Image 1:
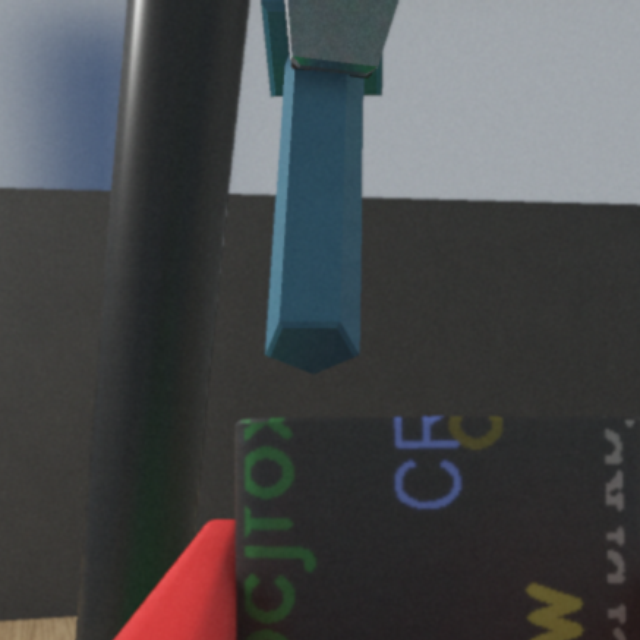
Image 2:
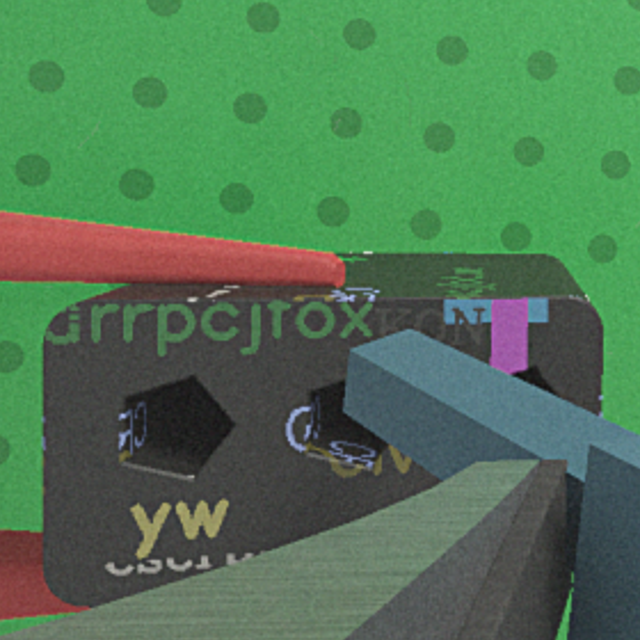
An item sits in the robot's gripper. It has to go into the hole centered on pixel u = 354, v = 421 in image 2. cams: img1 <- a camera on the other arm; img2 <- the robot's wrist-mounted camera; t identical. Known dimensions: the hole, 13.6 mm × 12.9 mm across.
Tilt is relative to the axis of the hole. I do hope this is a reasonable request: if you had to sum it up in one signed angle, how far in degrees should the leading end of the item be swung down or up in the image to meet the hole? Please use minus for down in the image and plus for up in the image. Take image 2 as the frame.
-4°
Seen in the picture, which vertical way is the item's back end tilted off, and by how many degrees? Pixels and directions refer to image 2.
Down, 4°
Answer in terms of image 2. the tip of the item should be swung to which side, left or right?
right
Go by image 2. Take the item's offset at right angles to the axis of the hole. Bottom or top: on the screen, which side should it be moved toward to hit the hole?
bottom
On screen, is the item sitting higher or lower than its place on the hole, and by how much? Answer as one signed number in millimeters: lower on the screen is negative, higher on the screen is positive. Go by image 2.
+8.5 mm
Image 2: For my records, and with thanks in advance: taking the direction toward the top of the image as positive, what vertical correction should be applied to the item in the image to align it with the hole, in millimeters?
-8.5 mm
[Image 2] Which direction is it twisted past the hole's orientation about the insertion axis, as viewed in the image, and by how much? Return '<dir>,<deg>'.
clockwise,5
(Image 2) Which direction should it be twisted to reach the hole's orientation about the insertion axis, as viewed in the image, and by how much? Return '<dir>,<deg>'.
counterclockwise,5
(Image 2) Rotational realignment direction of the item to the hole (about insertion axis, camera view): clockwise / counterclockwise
counterclockwise
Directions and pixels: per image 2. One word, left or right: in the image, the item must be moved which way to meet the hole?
left
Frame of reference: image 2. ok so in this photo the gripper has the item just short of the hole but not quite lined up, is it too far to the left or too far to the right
too far to the right
